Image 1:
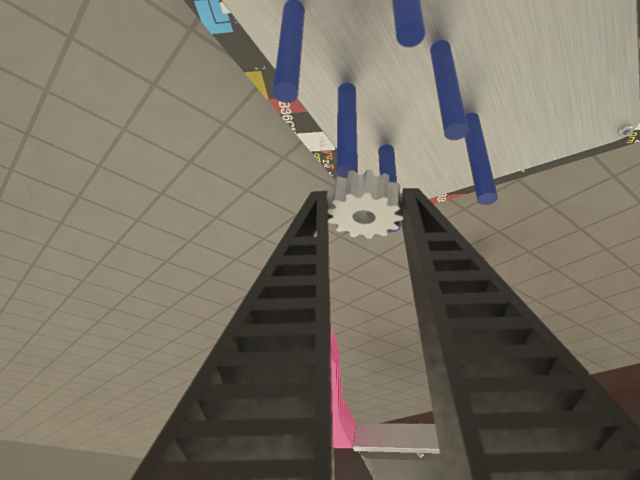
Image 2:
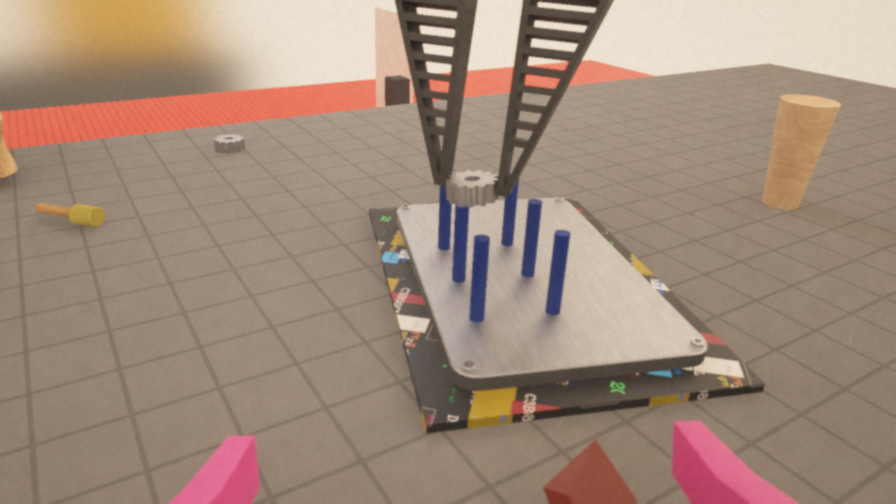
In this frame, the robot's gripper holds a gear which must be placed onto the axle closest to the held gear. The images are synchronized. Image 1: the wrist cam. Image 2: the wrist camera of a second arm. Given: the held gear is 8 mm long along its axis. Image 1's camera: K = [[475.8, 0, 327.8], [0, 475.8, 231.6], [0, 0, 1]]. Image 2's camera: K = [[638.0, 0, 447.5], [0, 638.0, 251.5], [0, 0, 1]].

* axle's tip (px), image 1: (347, 171)
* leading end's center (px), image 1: (365, 194)
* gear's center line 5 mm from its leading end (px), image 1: (364, 207)
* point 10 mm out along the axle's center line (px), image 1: (347, 198)
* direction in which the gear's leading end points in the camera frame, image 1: [0.10, -0.82, 0.56]
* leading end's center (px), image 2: (473, 197)
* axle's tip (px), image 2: (462, 205)
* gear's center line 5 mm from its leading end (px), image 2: (472, 186)
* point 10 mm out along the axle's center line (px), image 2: (463, 182)
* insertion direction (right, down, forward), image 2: [-0.03, 0.89, 0.45]
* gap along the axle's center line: 5.4 mm
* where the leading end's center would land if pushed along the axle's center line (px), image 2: (472, 210)
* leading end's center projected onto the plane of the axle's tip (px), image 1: (365, 179)

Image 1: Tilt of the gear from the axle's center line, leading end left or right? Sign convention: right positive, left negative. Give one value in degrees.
4.9

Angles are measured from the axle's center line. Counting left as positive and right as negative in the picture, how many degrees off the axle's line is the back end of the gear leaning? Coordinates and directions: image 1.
4.9°

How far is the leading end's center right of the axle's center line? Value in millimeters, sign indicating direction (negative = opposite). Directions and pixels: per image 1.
5.2

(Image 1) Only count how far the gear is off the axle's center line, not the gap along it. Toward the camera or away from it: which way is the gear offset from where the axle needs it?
Away

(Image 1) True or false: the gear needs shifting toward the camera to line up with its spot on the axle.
True
